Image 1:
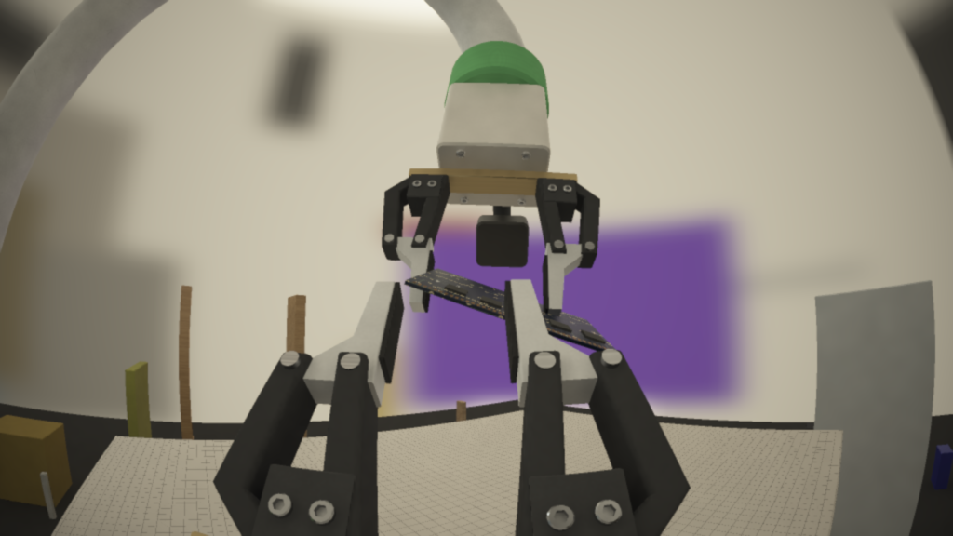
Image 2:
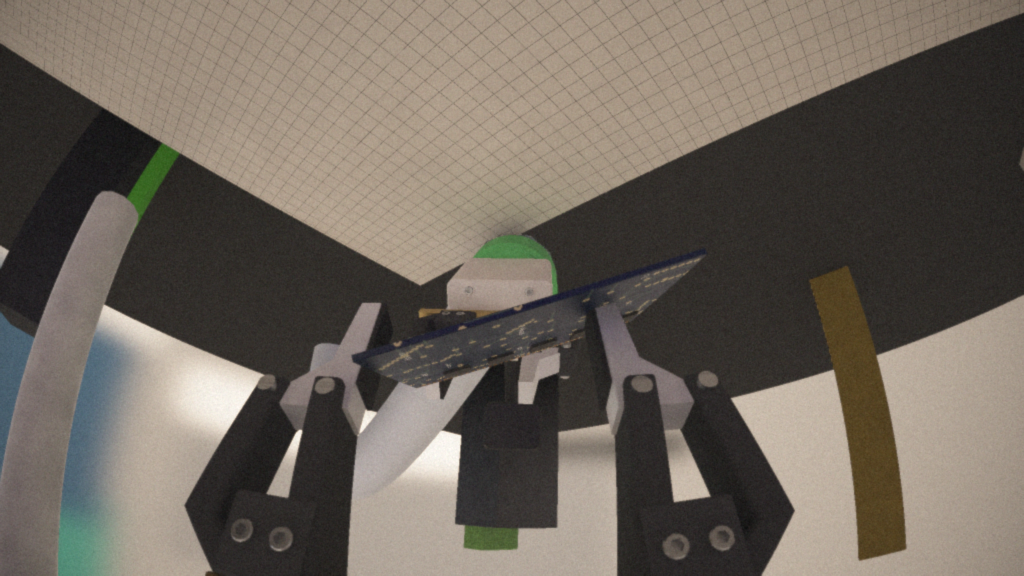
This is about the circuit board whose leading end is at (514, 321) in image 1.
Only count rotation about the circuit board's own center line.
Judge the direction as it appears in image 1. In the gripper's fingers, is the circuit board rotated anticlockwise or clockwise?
clockwise
